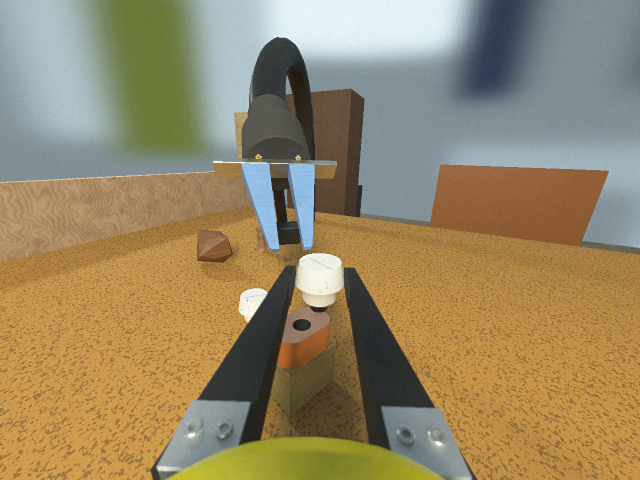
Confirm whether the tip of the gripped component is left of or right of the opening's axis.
right
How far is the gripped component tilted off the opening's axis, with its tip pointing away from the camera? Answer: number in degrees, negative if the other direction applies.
1
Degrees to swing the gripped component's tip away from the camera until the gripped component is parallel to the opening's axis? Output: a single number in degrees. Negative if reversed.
-1
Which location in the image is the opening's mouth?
(301, 324)
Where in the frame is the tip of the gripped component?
(318, 307)
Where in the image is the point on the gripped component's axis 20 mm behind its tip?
(319, 283)
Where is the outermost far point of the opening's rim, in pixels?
(302, 318)
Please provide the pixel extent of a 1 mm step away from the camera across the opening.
0.9
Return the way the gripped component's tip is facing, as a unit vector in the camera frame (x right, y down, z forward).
[-0.03, 0.94, 0.33]
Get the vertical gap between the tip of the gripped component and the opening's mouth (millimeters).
17
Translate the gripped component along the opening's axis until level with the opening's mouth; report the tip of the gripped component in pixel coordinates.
(318, 326)
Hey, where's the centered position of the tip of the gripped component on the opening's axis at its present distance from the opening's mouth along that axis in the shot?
(301, 305)
